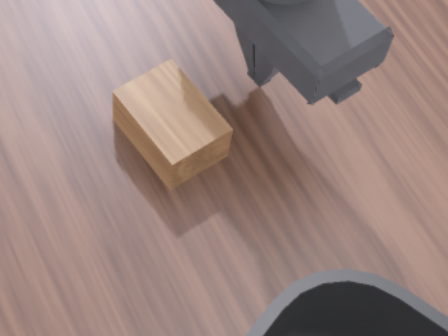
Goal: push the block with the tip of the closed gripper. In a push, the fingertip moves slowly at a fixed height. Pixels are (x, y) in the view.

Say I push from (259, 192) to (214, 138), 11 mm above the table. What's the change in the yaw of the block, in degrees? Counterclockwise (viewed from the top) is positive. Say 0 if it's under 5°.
12
